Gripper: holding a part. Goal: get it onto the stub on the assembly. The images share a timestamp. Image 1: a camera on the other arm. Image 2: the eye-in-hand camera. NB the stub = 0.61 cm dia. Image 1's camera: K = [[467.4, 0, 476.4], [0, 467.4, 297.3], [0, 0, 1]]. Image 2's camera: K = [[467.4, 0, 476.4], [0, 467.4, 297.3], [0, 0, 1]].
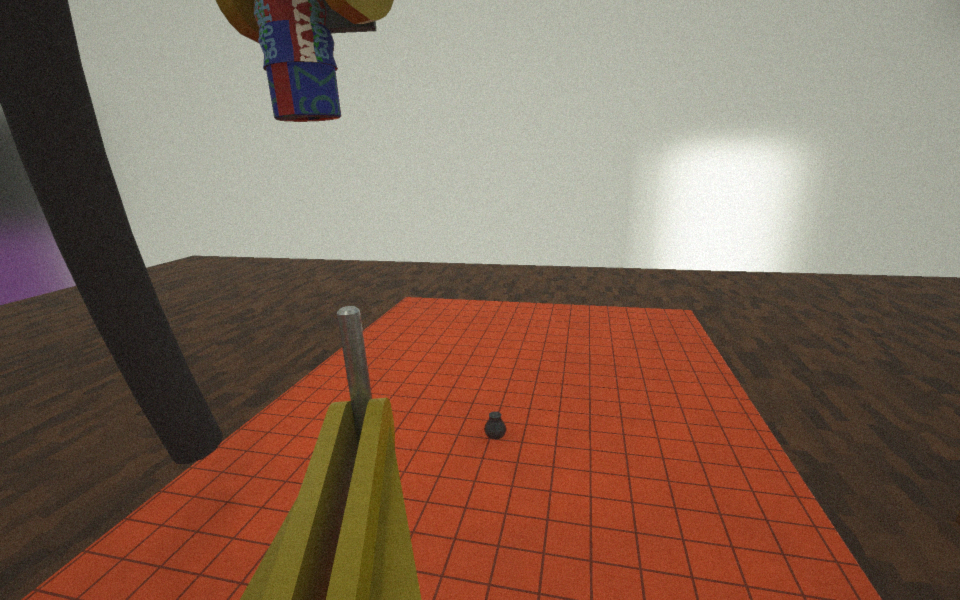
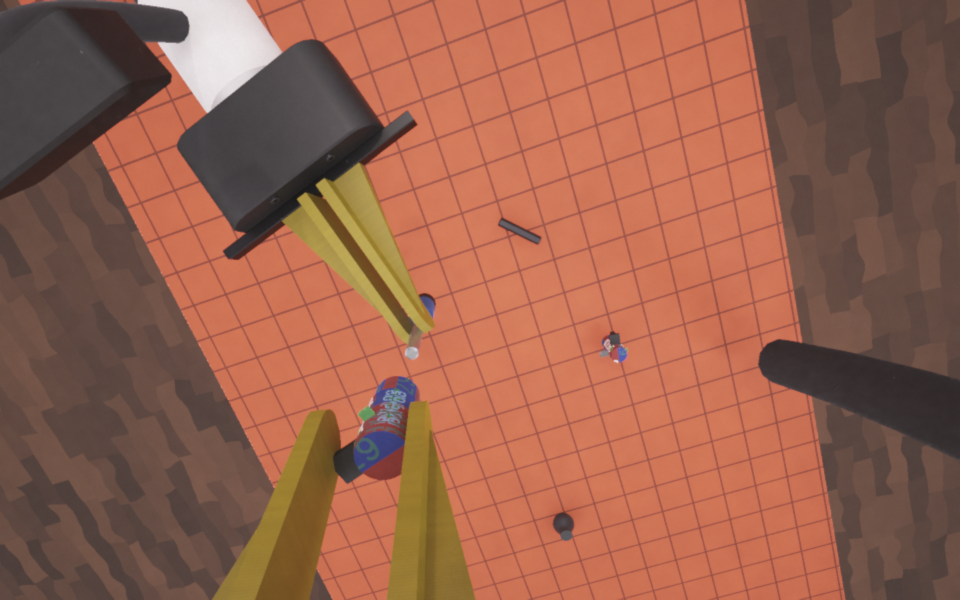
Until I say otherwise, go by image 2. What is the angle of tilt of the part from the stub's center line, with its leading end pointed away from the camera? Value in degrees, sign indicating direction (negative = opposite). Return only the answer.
-1
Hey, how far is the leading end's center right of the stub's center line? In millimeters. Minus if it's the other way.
-0.9
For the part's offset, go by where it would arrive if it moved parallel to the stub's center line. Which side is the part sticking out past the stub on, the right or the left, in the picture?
left
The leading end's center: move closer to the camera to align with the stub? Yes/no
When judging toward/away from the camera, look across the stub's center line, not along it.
No
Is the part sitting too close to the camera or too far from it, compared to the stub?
Too close
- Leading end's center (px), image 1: [308, 118]
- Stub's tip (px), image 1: [347, 308]
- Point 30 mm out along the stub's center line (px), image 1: [330, 195]
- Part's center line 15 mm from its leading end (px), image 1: [298, 48]
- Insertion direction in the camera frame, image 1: [0.06, 0.96, 0.28]
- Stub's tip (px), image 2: [411, 354]
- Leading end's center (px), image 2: [397, 396]
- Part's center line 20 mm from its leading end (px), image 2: [389, 426]
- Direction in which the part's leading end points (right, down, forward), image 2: [-0.04, -0.25, 0.97]
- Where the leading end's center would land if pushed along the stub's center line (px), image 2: [411, 347]
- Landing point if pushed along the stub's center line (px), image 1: [338, 311]
